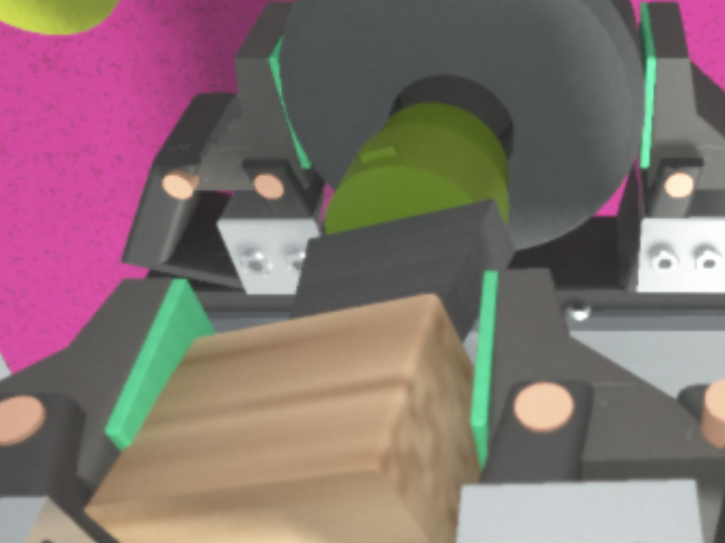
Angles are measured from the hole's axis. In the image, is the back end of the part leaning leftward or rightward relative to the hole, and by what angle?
Leftward, 7°

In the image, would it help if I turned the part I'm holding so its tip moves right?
No

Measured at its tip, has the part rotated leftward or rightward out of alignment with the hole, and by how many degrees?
Rightward, 7°

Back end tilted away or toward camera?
toward

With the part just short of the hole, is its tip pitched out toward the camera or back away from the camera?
Back away from the camera

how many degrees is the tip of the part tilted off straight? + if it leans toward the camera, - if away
-4°

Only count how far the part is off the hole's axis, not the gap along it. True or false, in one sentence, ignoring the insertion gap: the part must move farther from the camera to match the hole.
True, it must move farther from the camera.
